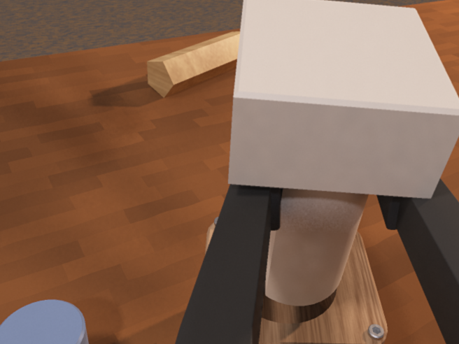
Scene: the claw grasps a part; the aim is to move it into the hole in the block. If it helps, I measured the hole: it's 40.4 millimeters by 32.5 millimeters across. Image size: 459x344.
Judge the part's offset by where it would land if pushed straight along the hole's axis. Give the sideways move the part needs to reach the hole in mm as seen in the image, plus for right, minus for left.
-2.6 mm
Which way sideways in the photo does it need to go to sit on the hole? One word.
left
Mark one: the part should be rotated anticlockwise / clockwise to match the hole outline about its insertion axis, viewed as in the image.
anticlockwise
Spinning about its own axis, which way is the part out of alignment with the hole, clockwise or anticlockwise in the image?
It's out clockwise.
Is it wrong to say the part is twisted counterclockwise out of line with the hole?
Yes
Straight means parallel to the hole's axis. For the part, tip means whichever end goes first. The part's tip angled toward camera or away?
away
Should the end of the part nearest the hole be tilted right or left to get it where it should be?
right
